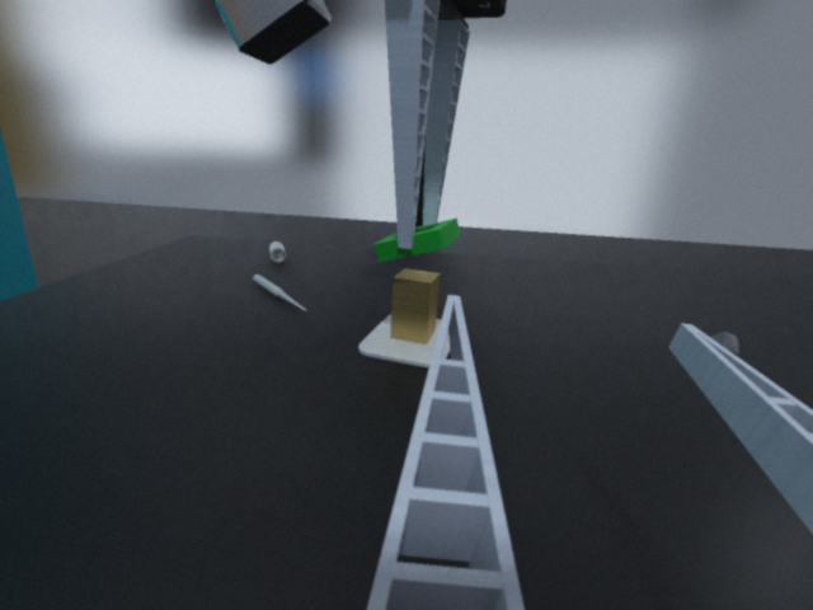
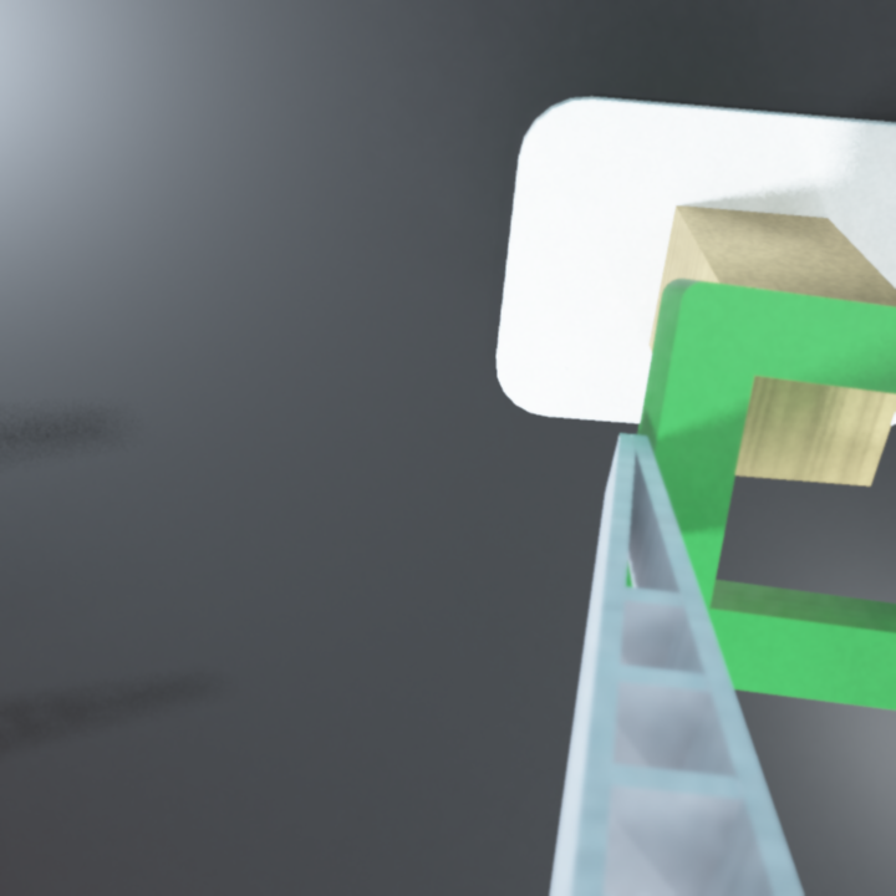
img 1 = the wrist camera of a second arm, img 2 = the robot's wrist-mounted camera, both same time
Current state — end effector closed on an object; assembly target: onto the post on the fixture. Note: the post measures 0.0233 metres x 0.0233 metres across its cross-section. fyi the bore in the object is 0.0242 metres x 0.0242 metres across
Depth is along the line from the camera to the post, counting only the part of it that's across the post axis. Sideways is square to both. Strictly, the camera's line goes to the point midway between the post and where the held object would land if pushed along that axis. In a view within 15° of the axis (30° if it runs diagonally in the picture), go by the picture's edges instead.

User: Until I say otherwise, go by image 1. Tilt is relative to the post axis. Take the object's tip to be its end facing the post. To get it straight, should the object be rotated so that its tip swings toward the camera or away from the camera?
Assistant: Away from the camera
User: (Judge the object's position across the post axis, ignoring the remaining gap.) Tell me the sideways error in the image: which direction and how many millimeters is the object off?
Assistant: Right, 1.0 mm
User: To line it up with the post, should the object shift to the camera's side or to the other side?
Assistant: the other side
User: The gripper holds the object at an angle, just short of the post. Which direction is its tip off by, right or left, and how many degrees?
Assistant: Right, 19 degrees
